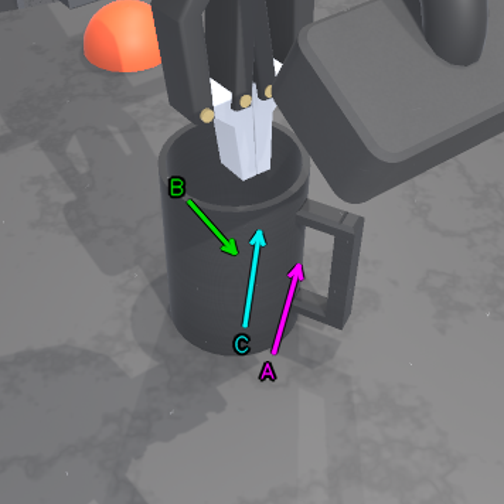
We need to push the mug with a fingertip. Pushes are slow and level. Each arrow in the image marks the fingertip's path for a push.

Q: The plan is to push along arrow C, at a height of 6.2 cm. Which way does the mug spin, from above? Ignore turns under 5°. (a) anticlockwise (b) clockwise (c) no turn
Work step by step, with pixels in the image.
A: The push goes from (245, 325) to (259, 232).
In the image, it goes mostly up.
The center of mass is at (246, 250). Projected to the push's height, it's at (246, 224).
The push's line passes right of the center of mass.
Pushing up, right of the center of mass, turns it counterclockwise.
Answer: a
